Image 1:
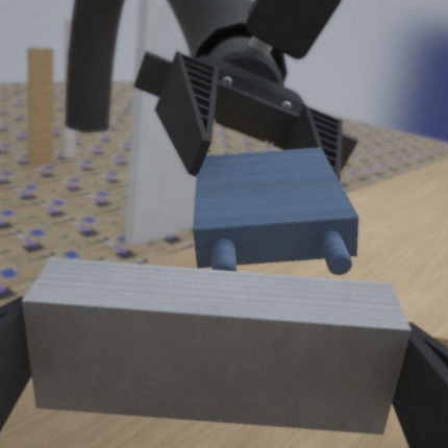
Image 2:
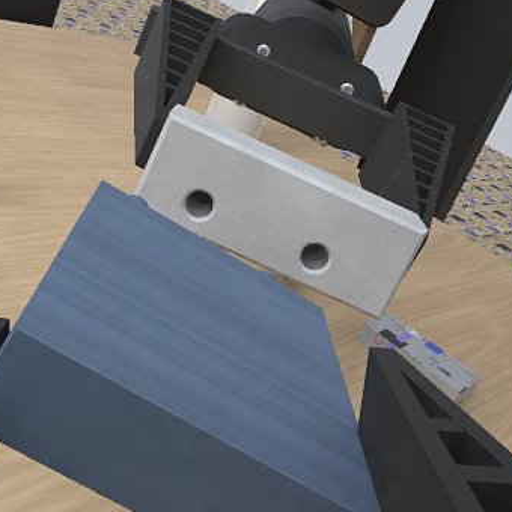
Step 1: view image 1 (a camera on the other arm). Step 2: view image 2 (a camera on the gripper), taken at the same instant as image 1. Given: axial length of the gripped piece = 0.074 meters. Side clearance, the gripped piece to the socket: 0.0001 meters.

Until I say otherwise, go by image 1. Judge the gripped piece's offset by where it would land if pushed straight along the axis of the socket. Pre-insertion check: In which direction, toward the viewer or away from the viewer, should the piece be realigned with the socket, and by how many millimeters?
Toward the viewer, 1 mm

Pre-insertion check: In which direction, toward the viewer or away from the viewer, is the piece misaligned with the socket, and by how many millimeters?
Away from the viewer, 1 mm

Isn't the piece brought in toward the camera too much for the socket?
No

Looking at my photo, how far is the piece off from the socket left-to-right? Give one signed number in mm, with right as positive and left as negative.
+13 mm

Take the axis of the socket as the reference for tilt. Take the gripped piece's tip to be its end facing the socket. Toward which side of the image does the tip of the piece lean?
Right

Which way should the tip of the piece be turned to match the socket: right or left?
Left

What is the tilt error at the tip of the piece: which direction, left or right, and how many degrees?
Right, 4°
